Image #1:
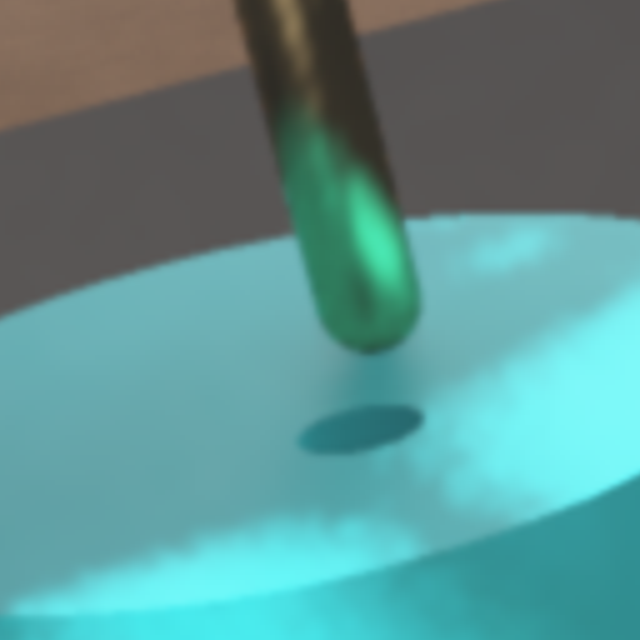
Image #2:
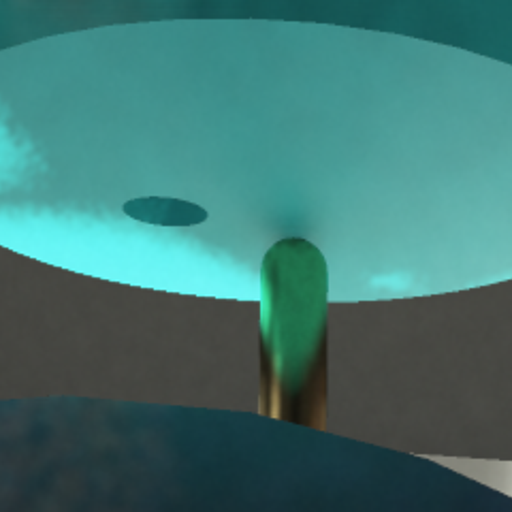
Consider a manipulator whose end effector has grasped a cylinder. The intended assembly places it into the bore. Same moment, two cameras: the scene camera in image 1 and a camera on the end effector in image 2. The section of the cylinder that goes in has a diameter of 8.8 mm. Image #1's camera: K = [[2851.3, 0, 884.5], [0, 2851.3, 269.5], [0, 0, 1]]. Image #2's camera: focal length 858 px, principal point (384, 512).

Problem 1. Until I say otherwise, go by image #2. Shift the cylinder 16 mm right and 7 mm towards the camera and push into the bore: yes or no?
No. That move goes the wrong way. Swing the cylinder's tail end 3 degrees away from the camera, pivoting on its tip. Shift the cylinder 16 mm left and 7 mm towards the camera. Then guide it straight in.
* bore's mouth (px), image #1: (360, 429)
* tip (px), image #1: (381, 348)
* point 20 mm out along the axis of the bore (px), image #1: (310, 183)
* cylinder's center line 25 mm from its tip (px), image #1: (307, 63)
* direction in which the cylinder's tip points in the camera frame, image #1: [0.17, 0.92, 0.36]
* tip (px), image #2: (294, 240)
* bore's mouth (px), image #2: (165, 212)
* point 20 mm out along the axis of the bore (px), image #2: (165, 379)
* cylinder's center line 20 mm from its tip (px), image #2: (293, 391)
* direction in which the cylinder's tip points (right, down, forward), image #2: [0.00, -1.00, 0.07]
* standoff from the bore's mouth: 0 mm
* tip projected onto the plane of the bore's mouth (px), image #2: (294, 238)
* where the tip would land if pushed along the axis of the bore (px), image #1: (382, 351)
